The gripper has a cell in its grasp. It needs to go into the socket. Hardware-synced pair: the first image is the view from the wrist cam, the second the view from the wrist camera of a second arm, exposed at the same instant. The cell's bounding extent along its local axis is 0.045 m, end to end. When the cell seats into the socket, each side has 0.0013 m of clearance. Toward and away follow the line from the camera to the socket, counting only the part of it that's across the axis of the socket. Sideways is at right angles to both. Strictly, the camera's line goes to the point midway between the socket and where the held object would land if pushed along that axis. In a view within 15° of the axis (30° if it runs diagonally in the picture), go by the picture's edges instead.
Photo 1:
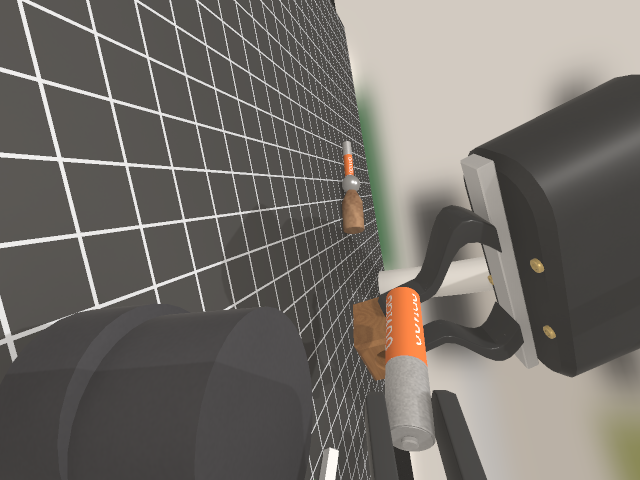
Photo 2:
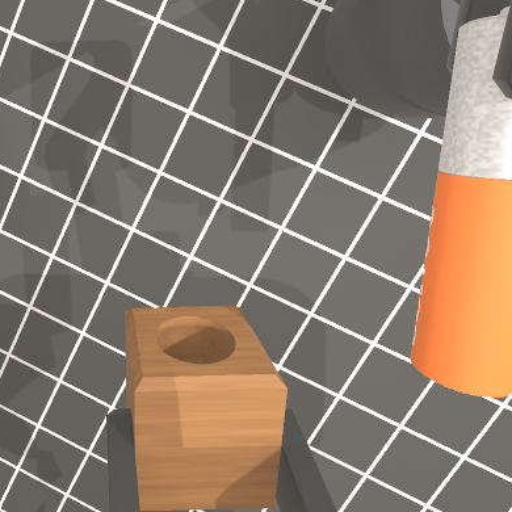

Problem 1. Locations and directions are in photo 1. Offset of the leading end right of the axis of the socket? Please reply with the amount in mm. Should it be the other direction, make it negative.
+7.2
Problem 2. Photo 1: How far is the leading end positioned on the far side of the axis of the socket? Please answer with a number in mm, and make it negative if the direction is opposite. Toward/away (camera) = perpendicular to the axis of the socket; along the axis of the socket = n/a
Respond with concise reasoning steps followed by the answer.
Photo 1: leading end at (402, 298), socket at (392, 360)
Photo 2: leading end at (459, 374), socket at (194, 338)
Let g be the gap along the axis, d the offset away from photo 1's camera, and s the offset to the right in photo 1
s ≈ 7.2 mm
In photo 1 it looks -18.3 mm out along the axis: 0.79 g + 0.62 d - 0.02 s = -18.3
In photo 2 it looks 33.9 mm across the axis (right is positive): -1.0 d + 0.02 s = 33.9
Solving: g = 3.5 mm, d = -33.8 mm
Answer: -33.8
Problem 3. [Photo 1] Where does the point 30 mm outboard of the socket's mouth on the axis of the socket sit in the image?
(403, 441)
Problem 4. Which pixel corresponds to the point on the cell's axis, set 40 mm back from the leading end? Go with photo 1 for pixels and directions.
(408, 421)
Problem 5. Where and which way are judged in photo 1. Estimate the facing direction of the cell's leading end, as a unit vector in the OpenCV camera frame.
[0.18, -0.53, 0.83]
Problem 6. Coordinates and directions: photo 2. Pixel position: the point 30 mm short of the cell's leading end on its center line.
(499, 144)
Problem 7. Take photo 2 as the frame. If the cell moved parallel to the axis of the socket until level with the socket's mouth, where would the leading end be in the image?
(453, 395)
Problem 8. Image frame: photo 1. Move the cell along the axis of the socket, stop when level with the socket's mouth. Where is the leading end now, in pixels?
(401, 291)
